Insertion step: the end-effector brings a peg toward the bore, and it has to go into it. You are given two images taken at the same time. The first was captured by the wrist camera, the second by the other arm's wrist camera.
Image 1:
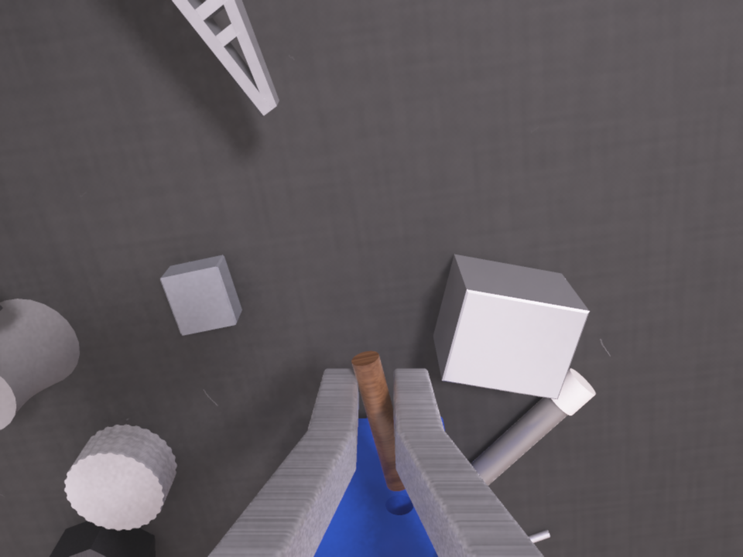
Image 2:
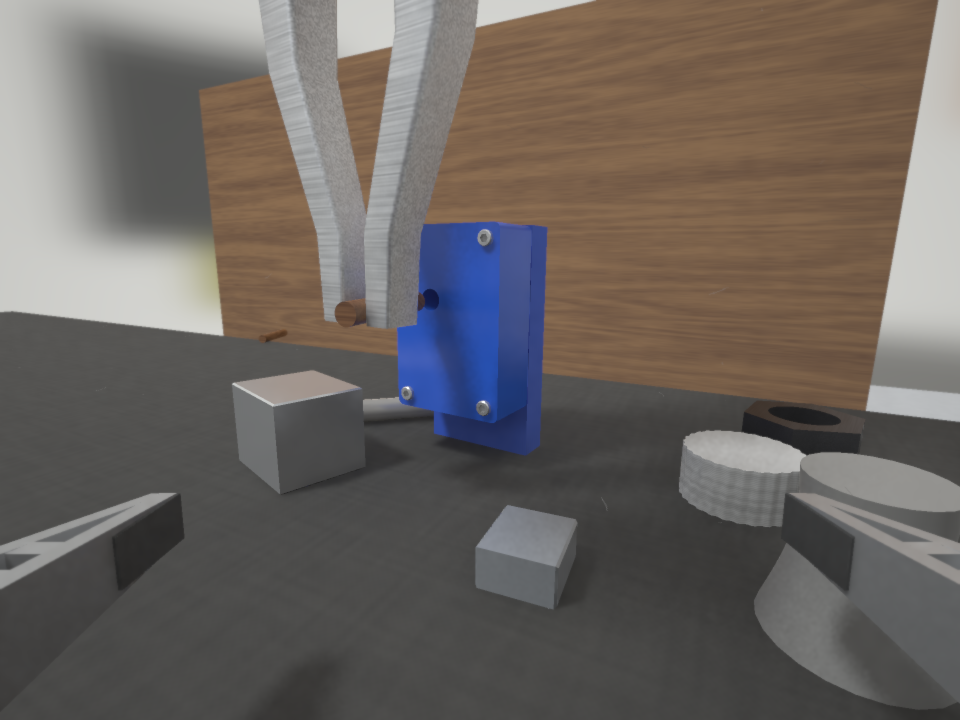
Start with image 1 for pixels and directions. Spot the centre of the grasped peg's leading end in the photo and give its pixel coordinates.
(399, 482)
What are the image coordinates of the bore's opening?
(399, 504)
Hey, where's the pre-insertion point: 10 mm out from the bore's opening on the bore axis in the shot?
(398, 478)
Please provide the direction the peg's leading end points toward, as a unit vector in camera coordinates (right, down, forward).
[0.23, 0.90, 0.37]
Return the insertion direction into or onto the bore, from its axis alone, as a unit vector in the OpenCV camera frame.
[0.05, 0.92, 0.39]
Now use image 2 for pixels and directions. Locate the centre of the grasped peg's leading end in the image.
(415, 301)
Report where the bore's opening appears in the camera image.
(430, 299)
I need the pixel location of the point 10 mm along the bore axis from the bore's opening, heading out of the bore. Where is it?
(413, 301)
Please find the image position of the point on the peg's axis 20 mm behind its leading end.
(386, 306)
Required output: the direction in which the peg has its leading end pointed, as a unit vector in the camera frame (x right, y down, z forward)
[0.37, -0.20, 0.91]
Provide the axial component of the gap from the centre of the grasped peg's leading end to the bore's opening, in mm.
8.5
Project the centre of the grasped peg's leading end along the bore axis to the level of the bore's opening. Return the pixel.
(429, 299)
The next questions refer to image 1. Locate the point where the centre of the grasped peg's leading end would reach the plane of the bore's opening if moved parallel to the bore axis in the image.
(400, 504)
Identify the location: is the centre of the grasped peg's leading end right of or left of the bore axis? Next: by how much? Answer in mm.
0.2 mm right
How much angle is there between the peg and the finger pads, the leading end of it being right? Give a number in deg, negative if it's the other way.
13
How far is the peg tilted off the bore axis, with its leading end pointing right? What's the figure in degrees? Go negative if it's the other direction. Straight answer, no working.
11
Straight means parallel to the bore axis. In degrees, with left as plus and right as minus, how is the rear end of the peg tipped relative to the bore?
+11°
